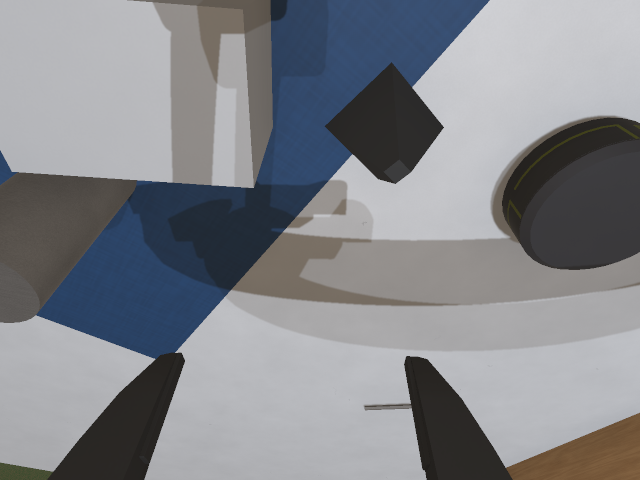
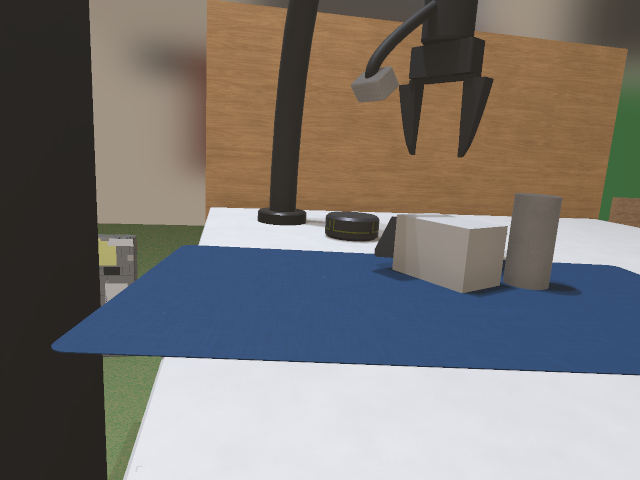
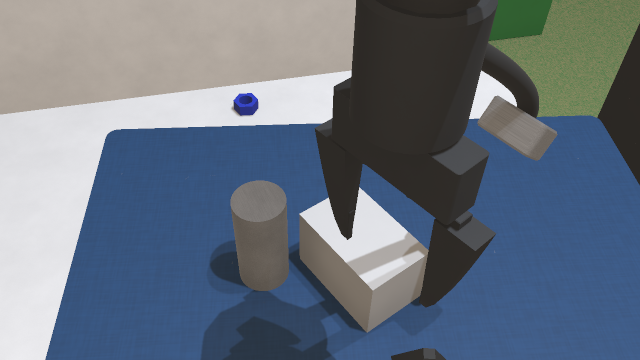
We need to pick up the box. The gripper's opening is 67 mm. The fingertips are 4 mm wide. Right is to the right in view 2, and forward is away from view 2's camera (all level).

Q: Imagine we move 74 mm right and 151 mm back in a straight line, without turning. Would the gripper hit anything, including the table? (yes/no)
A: no
